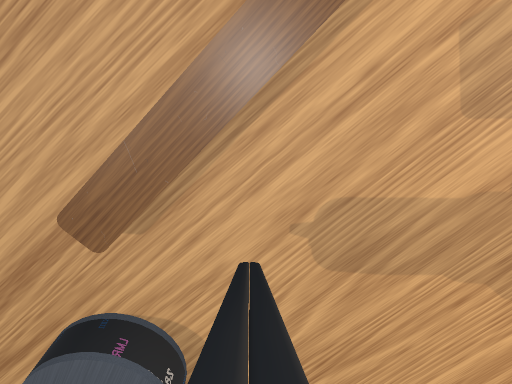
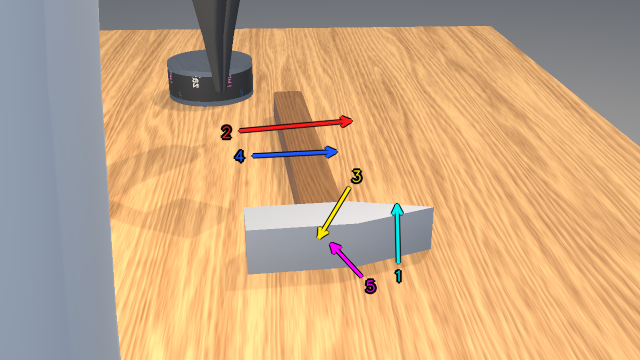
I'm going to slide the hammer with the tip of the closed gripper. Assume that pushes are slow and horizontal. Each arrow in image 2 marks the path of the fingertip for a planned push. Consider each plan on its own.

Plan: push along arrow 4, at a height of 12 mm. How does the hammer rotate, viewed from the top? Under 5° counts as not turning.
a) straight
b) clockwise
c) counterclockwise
b

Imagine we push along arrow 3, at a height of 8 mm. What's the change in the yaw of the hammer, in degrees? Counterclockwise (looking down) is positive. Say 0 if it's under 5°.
15

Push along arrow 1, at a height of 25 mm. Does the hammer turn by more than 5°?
Yes
